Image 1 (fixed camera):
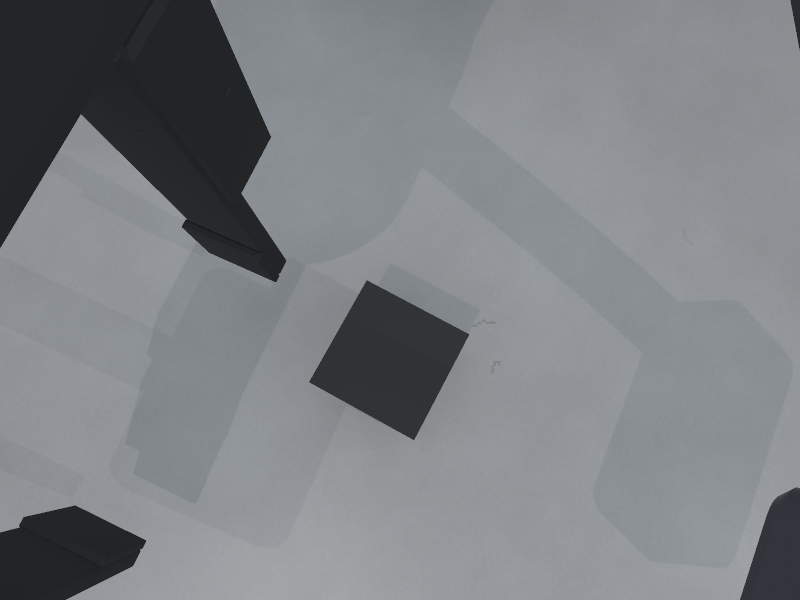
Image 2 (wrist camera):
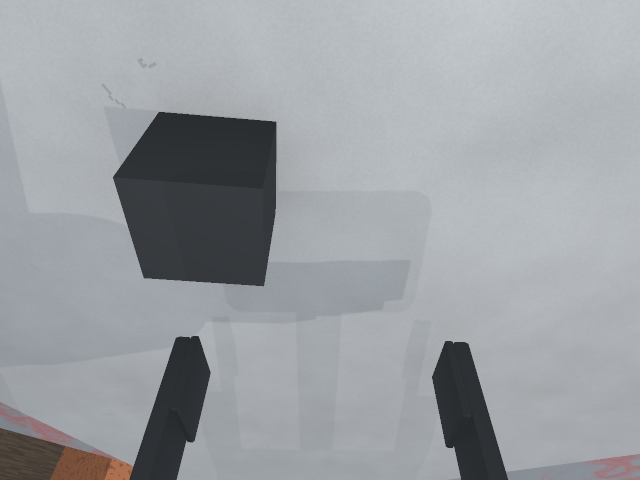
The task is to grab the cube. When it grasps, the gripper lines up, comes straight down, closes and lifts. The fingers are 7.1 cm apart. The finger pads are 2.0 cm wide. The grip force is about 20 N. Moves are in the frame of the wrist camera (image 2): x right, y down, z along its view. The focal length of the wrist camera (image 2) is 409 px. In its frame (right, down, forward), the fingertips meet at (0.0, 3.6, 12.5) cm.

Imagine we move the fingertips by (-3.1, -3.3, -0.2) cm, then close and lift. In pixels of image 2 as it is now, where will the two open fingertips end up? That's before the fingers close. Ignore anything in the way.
(100, 245) and (336, 249)

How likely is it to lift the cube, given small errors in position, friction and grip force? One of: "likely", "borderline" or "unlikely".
likely
